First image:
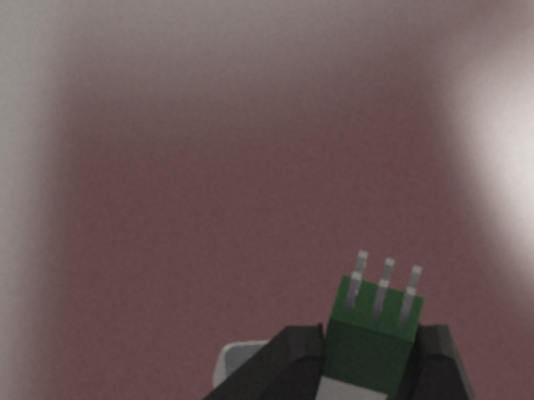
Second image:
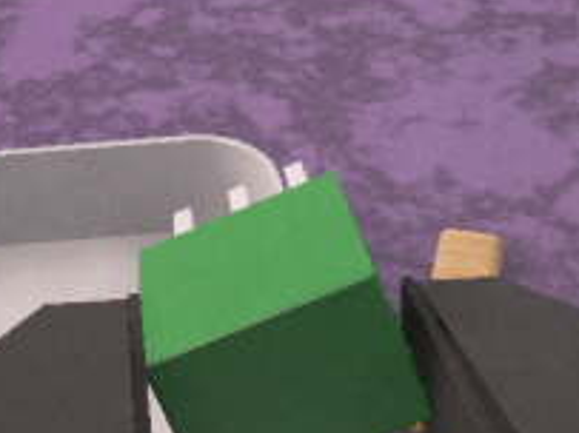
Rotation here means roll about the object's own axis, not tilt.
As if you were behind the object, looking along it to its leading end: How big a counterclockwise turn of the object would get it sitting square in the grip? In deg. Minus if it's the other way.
-21

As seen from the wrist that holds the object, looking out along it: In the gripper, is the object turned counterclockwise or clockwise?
counterclockwise

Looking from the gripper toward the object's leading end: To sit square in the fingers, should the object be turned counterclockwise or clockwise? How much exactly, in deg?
clockwise, 21°

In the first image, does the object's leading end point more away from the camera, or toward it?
toward
